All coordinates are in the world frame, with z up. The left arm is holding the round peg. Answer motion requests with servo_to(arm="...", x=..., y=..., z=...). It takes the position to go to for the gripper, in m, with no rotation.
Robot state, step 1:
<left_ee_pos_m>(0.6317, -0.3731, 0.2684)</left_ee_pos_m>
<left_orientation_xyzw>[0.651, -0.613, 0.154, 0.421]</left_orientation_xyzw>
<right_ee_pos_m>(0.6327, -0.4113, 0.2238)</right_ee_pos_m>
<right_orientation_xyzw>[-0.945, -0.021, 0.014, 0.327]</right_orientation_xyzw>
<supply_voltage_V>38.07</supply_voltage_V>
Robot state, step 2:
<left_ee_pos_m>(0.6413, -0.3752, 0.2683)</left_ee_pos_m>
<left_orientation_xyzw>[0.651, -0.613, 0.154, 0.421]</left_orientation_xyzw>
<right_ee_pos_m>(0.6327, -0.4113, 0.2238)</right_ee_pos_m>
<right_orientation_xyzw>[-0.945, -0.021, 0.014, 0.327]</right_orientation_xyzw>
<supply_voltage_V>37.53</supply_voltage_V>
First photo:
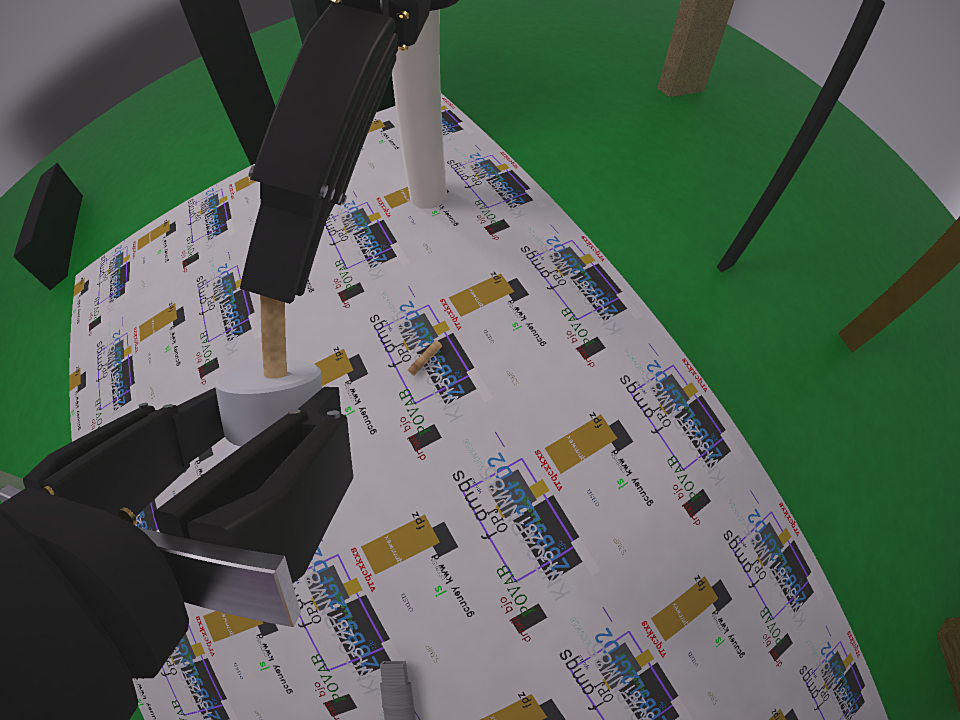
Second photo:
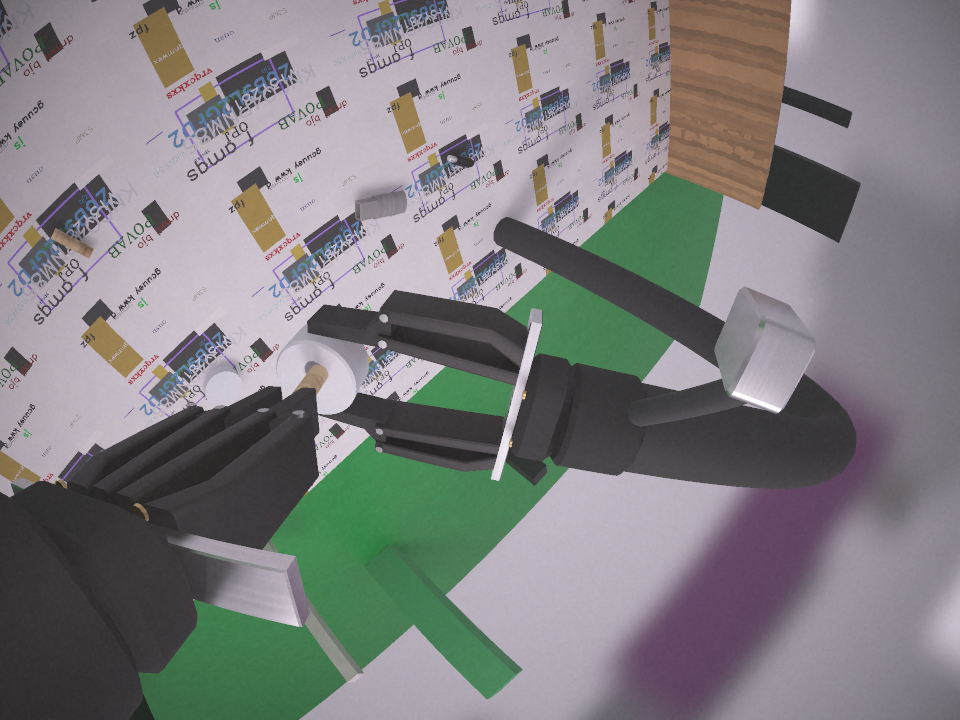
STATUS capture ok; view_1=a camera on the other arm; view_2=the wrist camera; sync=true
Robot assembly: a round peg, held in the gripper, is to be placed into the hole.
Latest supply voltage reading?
37.53 V
